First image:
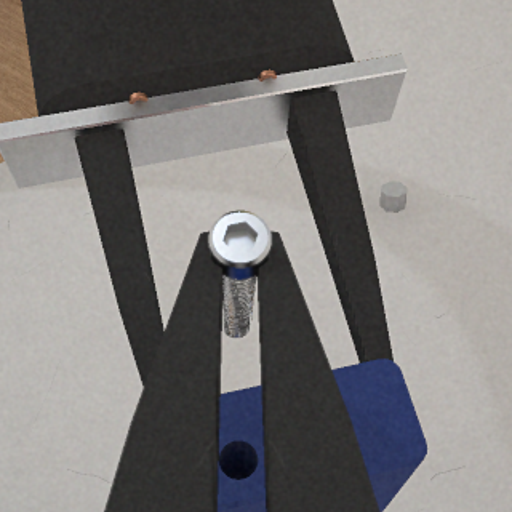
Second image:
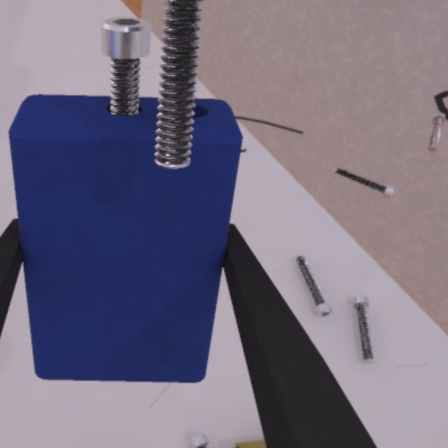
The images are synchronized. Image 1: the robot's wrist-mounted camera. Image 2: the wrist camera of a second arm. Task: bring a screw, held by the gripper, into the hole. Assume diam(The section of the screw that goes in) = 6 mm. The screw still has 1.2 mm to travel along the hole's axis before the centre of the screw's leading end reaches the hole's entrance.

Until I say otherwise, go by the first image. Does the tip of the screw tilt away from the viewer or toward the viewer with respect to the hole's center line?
away
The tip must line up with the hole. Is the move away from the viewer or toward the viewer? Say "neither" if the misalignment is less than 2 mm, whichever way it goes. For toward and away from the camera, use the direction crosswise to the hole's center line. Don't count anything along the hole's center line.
toward
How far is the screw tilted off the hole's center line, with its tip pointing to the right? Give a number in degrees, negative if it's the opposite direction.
-1
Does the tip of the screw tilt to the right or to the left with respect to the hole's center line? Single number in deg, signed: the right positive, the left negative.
-1
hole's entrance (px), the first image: (238, 459)
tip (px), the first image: (236, 325)
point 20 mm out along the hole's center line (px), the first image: (237, 427)
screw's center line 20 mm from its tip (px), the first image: (237, 291)
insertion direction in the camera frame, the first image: [-0.01, 0.47, 0.88]
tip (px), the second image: (172, 163)
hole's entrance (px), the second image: (190, 110)
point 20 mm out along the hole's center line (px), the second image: (200, 6)
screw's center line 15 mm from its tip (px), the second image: (179, 67)
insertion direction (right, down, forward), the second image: [-0.02, 0.82, 0.57]
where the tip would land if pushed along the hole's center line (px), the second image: (171, 170)
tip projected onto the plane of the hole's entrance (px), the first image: (236, 327)
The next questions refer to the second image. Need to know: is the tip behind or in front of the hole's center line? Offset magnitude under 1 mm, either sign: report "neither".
in front
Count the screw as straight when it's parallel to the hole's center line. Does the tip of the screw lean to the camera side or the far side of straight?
It leans to the camera side, by 7°.
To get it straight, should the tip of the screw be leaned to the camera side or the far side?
Lean it 7° to the far side.
